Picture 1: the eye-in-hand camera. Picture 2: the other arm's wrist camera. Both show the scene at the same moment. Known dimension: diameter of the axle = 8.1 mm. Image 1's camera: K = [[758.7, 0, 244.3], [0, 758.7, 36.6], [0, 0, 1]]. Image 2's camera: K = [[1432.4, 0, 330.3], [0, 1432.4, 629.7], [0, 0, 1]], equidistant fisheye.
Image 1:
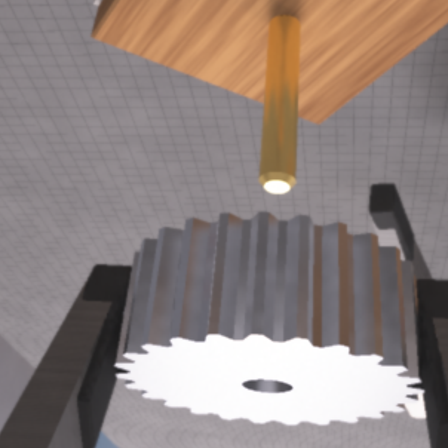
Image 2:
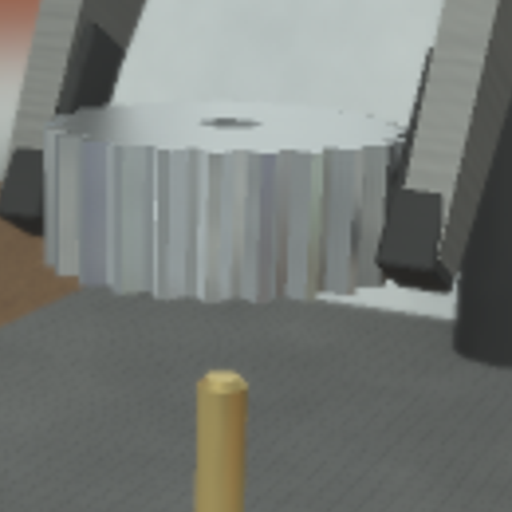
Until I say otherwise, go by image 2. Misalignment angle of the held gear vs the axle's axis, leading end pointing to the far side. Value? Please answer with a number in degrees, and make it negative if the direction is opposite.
0
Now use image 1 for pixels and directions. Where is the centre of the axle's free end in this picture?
[277, 187]
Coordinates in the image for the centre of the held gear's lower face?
[272, 275]
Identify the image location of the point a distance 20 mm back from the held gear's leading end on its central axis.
[267, 382]
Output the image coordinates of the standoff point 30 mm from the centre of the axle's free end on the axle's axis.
[270, 328]
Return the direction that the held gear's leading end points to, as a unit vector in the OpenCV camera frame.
[0.07, -0.77, 0.63]
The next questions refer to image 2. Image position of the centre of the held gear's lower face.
[226, 256]
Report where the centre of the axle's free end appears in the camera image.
[222, 376]
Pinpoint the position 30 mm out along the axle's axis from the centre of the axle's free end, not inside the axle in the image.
[228, 190]
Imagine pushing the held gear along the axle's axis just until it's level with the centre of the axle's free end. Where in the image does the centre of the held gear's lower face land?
[222, 376]
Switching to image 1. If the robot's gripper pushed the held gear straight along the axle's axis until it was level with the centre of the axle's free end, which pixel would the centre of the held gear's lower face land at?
[277, 187]
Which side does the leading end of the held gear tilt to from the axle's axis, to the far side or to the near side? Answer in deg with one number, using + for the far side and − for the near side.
0
